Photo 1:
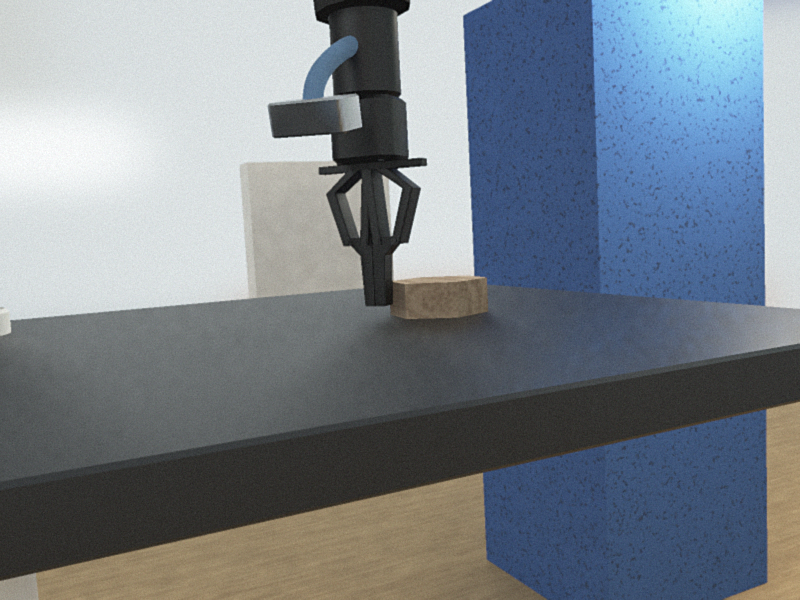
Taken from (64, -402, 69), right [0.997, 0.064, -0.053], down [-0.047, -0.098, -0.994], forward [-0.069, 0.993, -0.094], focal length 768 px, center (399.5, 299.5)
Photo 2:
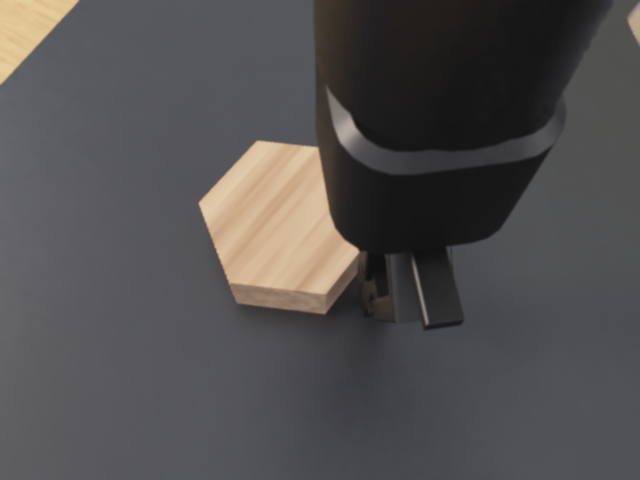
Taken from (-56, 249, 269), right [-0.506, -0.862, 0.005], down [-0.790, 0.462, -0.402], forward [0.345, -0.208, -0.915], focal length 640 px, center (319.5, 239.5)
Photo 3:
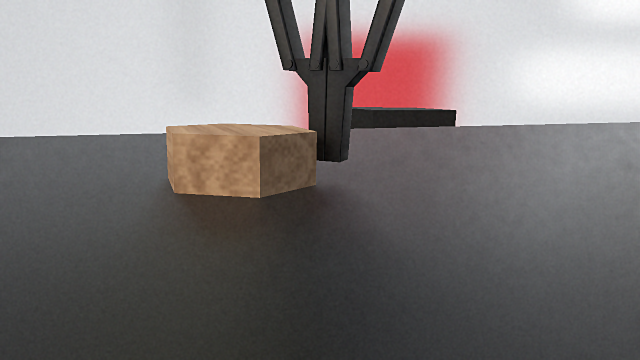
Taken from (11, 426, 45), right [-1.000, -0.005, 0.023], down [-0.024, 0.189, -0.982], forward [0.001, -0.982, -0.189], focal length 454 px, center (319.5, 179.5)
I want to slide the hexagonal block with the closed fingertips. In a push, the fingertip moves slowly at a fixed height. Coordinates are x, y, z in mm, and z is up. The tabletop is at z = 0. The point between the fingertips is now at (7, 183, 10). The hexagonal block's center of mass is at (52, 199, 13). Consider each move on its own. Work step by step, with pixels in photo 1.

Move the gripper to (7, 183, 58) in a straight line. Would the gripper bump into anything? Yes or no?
Path of the gripper's tip: (379, 305) to (375, 242)
Height above the table: 10 mm to 58 mm
Nothing is in the way.
Answer: No

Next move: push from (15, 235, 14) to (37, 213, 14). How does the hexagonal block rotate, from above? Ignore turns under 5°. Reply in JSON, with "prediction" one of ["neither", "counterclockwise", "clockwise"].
Center of mass: (437, 296)
Path: (394, 293) to (419, 295)
Looking along the push, its line passes 1 mm right of the center of mass.
That leaves almost no lever to turn it.
Answer: {"prediction": "neither"}

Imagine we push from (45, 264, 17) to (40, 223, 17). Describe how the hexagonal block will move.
Center of mass: (437, 296)
Path: (431, 285) to (423, 289)
Looking along the push, its line passes 15 mm right of the center of mass.
Pushing on the right turns it counterclockwise.
Answer: It slides, and turns counterclockwise by about 10° (seen from above).

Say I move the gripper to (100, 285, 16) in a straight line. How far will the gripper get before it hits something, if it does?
Path of the gripper's tip: (379, 305) to (493, 281)
Height above the table: 10 mm to 16 mm
After 4 mm, a finger hits the hexagonal block at (396, 282).
Answer: About 4 mm

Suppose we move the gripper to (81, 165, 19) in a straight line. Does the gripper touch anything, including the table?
Path of the gripper's tip: (379, 305) to (475, 290)
Height above the table: 10 mm to 19 mm
After 4 mm, a finger hits the hexagonal block at (397, 282).
Answer: Yes.
